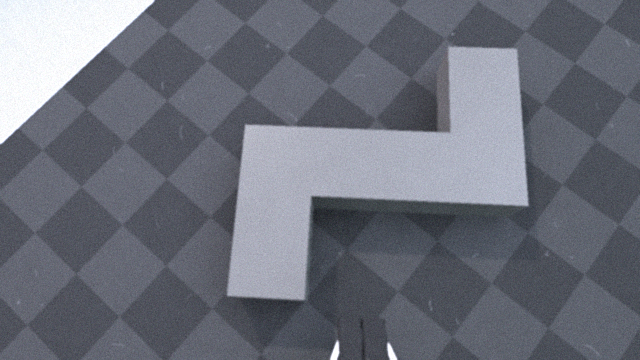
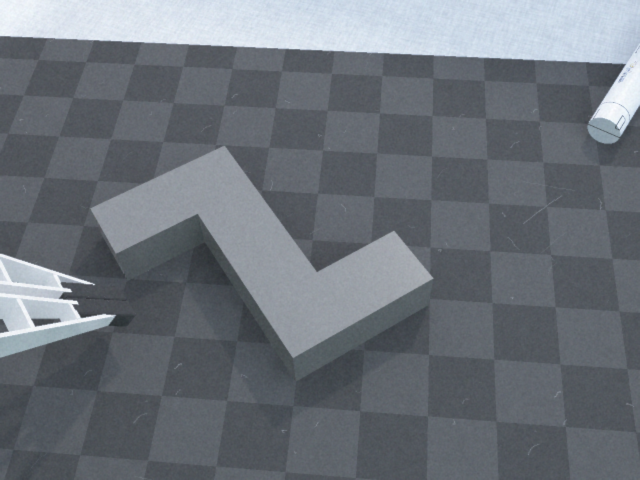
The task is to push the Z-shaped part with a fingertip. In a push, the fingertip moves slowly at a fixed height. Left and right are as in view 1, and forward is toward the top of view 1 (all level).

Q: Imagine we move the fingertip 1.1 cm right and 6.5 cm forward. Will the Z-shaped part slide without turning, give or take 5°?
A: Yes.

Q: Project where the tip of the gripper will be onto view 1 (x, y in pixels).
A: [385, 155]

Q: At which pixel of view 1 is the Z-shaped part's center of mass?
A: [379, 172]

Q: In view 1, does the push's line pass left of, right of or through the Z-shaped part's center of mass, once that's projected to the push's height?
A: Through it
